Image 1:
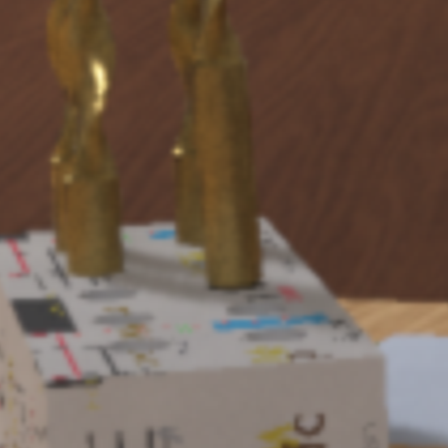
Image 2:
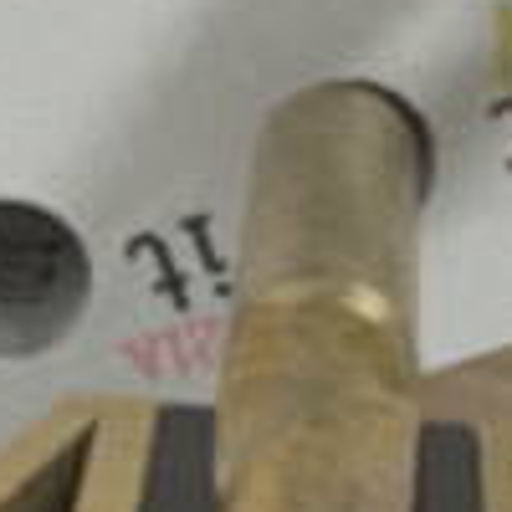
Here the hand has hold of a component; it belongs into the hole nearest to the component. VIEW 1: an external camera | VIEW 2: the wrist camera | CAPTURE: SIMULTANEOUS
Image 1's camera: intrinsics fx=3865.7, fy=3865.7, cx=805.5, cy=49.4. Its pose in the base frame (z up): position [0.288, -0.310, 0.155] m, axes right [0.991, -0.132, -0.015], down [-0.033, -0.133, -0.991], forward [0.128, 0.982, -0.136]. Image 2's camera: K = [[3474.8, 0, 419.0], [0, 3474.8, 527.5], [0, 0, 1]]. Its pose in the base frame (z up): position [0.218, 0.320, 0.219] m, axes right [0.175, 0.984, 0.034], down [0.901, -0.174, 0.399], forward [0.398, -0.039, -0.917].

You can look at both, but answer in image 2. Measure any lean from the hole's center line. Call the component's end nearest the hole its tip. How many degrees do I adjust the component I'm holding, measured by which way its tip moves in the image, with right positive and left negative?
-2°

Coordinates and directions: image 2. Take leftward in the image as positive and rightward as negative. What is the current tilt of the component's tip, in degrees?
-2°

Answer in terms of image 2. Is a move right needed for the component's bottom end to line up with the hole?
yes

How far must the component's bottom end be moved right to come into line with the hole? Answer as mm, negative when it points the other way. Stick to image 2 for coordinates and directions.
1

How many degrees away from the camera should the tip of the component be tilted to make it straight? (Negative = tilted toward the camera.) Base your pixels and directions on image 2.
-2°

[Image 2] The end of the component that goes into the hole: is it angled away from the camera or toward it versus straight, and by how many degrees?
Away from the camera, 2°
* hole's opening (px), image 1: (237, 285)
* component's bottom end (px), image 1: (235, 284)
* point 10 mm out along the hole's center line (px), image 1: (235, 224)
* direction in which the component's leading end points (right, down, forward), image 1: [0.06, 0.98, 0.16]
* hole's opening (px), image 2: (351, 162)
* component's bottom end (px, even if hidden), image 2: (335, 161)
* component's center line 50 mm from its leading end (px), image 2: (313, 474)
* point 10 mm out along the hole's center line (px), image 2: (354, 218)
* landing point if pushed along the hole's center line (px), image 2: (334, 160)
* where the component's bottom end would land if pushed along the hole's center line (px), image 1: (235, 286)
